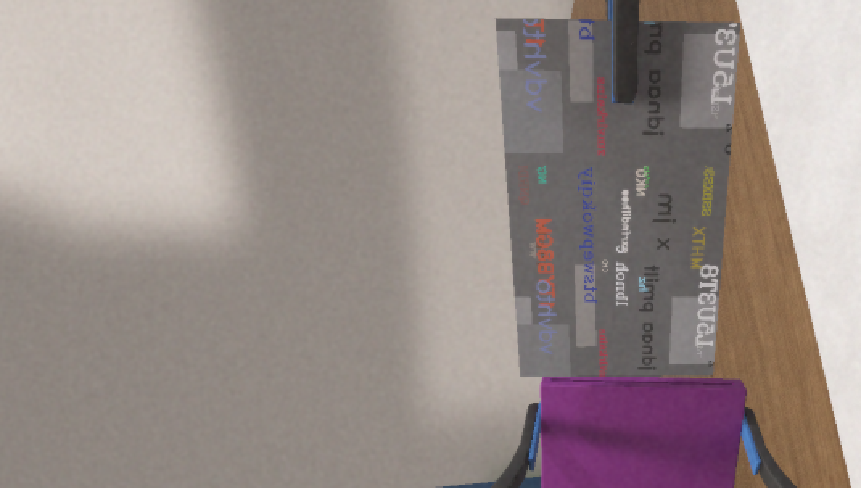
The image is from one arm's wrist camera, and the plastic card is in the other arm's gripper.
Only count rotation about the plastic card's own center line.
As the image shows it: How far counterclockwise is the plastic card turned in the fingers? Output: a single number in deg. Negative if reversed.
-11

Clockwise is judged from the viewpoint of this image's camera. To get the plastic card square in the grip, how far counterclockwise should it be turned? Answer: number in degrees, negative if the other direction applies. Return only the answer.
11

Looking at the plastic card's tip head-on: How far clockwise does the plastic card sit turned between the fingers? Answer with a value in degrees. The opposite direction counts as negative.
-11

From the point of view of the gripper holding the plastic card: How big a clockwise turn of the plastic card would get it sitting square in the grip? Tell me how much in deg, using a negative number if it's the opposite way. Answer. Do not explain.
-11
